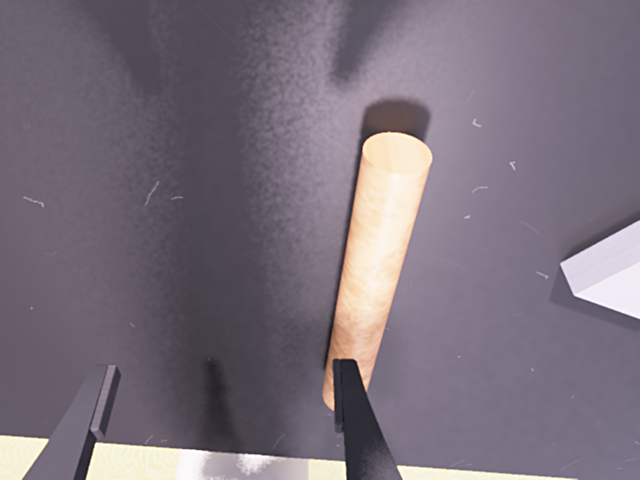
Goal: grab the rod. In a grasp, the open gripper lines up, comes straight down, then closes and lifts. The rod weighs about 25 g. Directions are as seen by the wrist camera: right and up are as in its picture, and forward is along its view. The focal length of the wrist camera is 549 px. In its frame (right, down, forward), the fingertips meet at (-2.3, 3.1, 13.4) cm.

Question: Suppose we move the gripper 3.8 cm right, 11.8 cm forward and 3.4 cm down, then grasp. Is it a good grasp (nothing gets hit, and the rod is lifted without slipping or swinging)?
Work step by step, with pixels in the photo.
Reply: Open fingertips: (295, 383) and (408, 380)
Their height above the table: 0.8 cm
Way in: clear.
The fingers overlap it by 1.2 cm from their tips.
Width at the pads: 1.9 cm
Once gripped, the pads press on it head-on.
Weight: about 25 g
Center of mass: (364, 301), 6.2 cm horizontally from the middle of where it's gripped
The pads can hold that.
Answer: Yes.
